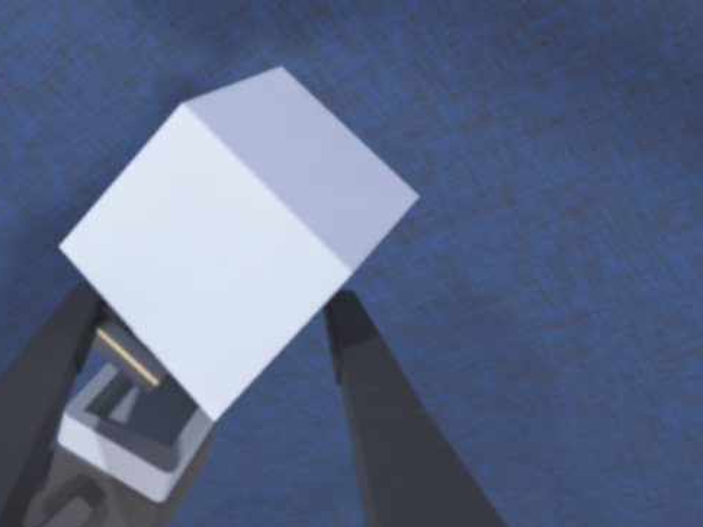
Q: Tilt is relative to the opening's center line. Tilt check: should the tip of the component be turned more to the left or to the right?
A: right

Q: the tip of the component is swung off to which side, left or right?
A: left

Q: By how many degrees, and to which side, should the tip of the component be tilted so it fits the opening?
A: 18.9° to the right

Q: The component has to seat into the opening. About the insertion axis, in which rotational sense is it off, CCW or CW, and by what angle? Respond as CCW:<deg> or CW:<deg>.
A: CW:6.5

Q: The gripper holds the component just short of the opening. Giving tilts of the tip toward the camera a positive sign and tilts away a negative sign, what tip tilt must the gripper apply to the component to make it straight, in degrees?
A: +8.1°

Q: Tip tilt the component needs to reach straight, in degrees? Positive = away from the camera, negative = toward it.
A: -8.1°

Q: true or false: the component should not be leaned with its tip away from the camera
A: true

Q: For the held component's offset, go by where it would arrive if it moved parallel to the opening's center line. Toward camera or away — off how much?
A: 1 mm toward the camera.

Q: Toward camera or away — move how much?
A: 1 mm away from the camera.

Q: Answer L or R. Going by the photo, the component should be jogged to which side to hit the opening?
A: R

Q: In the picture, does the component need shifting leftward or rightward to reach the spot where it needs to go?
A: It needs shifting rightward.

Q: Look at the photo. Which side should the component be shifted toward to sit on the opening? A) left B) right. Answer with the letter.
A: B
